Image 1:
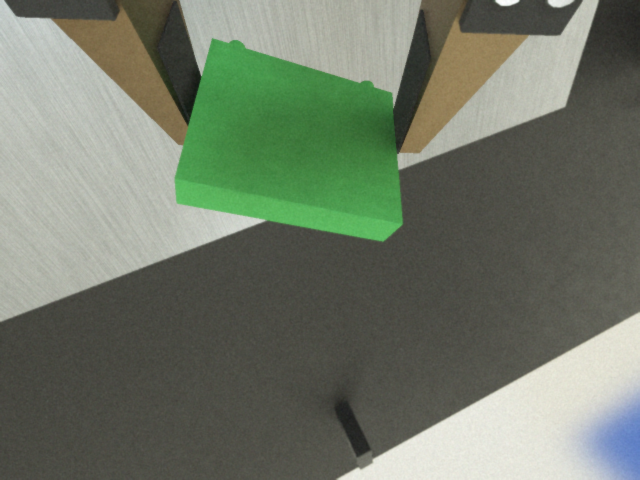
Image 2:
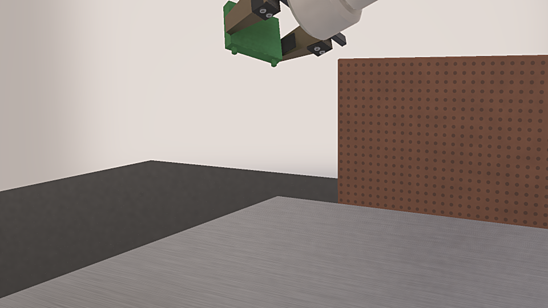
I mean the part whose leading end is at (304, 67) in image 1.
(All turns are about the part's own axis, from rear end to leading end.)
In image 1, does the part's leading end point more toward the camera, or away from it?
away
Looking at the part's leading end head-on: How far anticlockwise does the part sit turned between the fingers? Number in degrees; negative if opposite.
17
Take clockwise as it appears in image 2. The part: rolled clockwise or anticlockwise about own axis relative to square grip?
anticlockwise
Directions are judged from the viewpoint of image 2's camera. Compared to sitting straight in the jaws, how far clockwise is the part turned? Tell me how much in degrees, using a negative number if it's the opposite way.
-17
